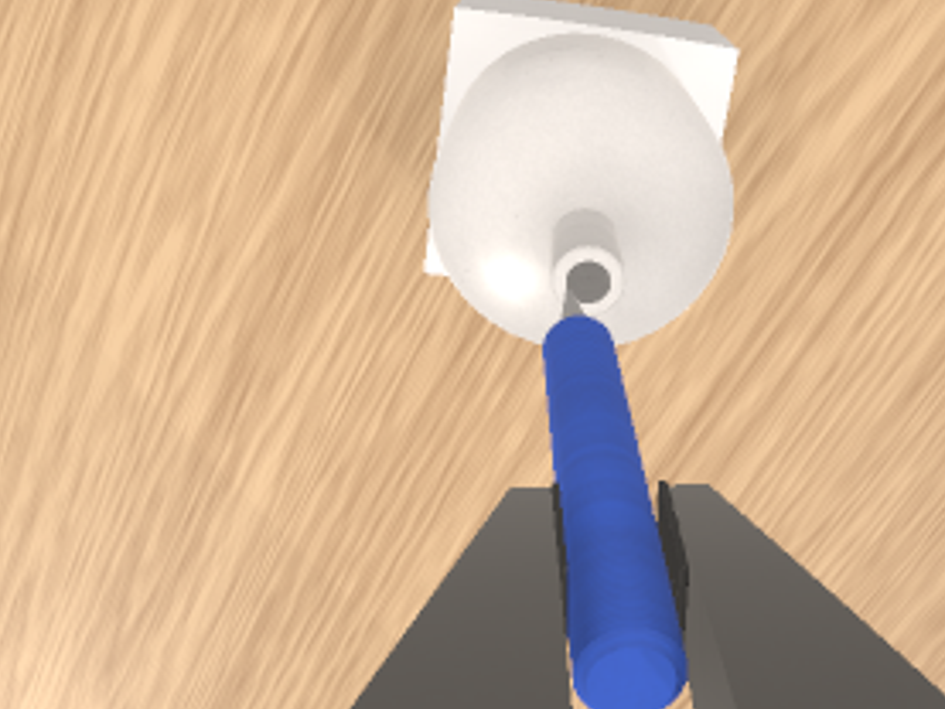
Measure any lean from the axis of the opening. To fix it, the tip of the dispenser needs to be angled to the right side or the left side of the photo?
It needs to be angled to the right side.
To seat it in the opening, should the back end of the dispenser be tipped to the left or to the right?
left
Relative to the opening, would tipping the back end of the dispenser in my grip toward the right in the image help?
No
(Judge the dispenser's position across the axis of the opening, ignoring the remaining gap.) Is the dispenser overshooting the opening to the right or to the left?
left
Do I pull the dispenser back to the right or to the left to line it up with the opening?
right
